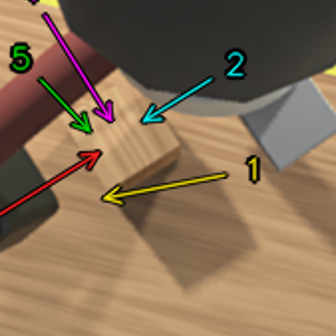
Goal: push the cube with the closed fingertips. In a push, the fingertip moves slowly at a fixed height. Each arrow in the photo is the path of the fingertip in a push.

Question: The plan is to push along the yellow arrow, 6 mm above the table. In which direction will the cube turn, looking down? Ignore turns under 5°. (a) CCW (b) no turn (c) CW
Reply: c
